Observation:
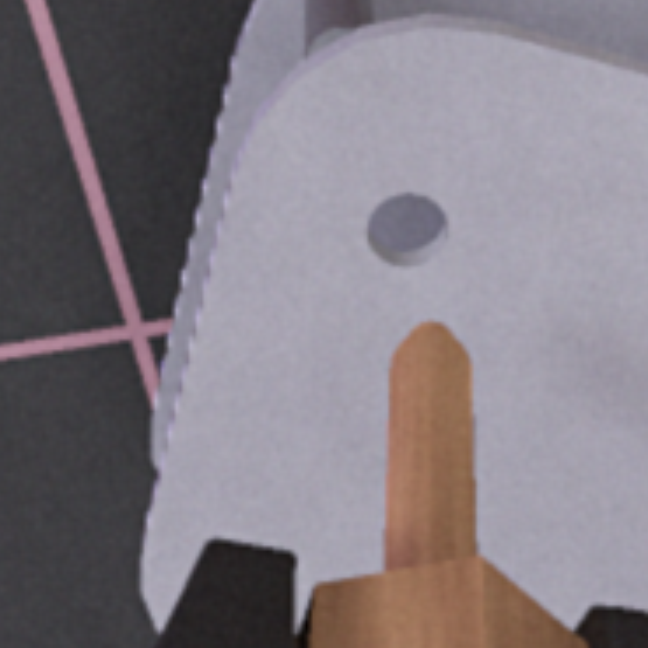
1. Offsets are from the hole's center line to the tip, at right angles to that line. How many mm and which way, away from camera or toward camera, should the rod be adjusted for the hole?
4.1 mm toward the camera.
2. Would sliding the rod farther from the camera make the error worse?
Yes
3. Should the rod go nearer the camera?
Yes
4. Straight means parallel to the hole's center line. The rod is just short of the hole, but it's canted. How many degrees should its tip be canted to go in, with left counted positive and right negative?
+4°
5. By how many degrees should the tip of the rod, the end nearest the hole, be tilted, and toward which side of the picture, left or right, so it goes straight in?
4° to the left
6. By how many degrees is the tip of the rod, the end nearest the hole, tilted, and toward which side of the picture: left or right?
4° to the right
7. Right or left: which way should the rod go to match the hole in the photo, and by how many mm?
Left, 0.7 mm
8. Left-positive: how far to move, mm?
0.7 mm
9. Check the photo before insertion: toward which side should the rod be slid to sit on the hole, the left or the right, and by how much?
The left, 0.7 mm
